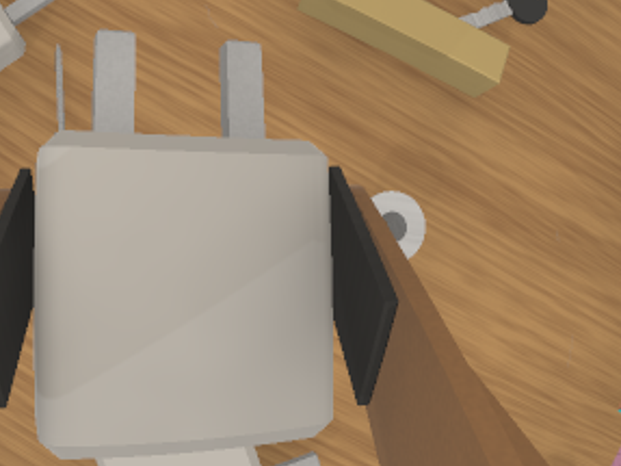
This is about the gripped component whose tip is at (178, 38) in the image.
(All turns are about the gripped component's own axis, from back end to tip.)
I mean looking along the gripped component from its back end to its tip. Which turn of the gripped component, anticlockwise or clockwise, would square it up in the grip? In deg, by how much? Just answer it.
15° anticlockwise
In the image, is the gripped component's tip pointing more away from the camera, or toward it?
Away
